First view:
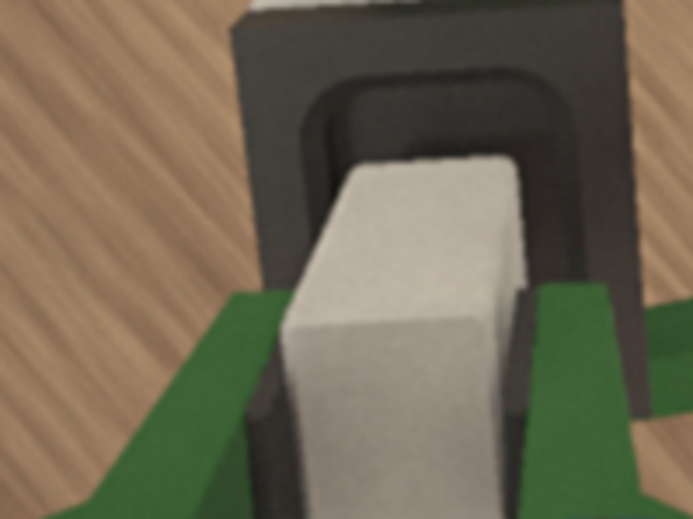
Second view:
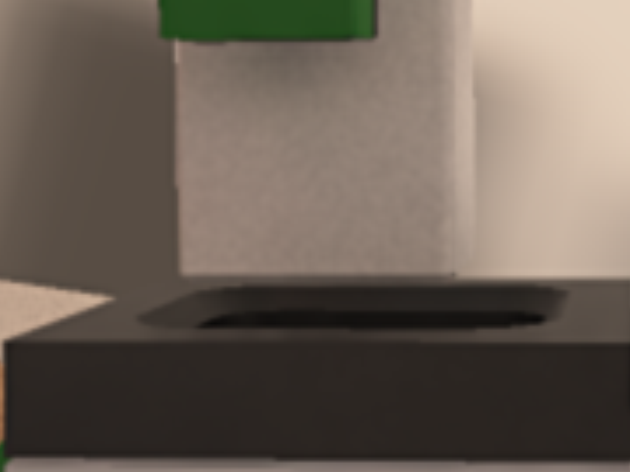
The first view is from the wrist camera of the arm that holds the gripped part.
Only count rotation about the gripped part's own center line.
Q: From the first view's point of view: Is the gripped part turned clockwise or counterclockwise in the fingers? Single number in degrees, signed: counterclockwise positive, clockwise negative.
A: 2
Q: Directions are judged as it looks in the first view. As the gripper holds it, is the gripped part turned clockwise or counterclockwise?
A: counterclockwise
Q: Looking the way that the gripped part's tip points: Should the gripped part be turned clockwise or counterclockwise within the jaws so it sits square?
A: clockwise
